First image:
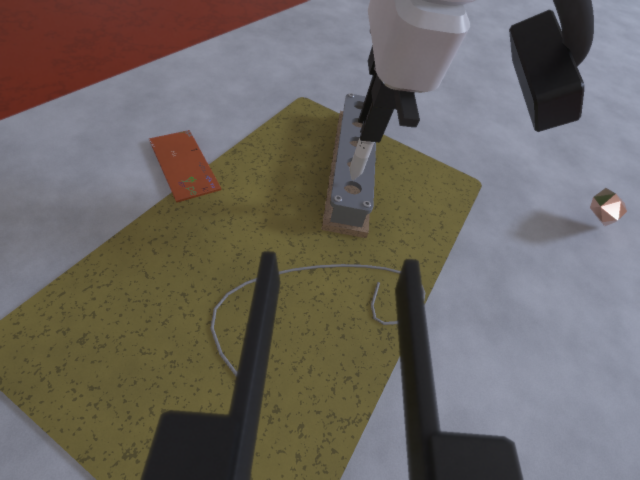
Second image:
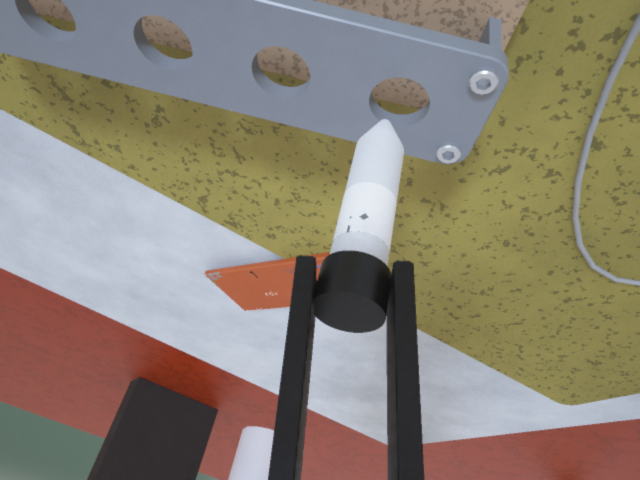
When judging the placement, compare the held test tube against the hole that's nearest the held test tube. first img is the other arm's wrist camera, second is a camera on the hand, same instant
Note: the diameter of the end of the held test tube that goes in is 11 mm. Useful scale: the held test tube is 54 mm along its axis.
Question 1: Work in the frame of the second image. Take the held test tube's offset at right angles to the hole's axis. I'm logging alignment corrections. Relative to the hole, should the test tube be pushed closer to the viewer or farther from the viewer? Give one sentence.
It should be pushed closer to the viewer.

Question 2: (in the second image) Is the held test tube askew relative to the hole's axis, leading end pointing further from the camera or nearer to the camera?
Further

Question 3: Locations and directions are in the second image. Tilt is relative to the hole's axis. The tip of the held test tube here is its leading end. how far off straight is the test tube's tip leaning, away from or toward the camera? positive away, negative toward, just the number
+3°
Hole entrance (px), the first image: (352, 187)
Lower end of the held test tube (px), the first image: (353, 179)
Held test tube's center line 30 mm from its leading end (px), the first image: (363, 149)
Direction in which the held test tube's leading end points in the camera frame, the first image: [-0.17, 0.60, 0.78]
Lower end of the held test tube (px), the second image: (385, 123)
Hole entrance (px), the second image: (399, 103)
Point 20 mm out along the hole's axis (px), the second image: (389, 159)
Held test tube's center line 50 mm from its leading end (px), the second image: (351, 295)
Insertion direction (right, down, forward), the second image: [0.20, -0.78, 0.59]
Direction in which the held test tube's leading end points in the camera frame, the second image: [0.20, -0.75, 0.63]
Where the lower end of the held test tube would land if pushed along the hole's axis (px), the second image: (388, 105)
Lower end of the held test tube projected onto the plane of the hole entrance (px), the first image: (351, 185)
